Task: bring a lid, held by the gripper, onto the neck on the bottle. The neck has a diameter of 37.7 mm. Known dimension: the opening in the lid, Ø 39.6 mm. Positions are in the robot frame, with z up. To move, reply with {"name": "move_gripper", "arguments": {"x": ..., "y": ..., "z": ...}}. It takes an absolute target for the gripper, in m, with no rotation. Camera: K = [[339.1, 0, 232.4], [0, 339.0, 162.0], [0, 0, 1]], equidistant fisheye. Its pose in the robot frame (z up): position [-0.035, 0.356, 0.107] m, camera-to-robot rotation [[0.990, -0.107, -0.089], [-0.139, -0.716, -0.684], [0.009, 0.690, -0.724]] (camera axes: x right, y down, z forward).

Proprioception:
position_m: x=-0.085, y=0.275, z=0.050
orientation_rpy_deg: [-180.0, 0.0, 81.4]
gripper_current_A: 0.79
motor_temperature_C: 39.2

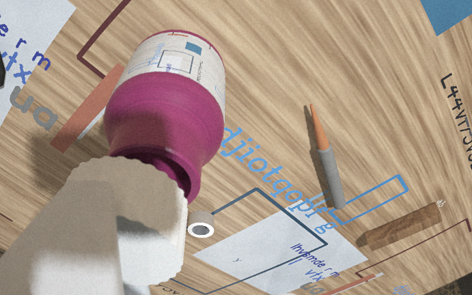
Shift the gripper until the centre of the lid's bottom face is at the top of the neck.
{"name": "move_gripper", "arguments": {"x": -0.079, "y": 0.270, "z": 0.037}}

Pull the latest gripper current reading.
0.79 A

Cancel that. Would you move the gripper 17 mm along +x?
{"name": "move_gripper", "arguments": {"x": -0.068, "y": 0.275, "z": 0.050}}
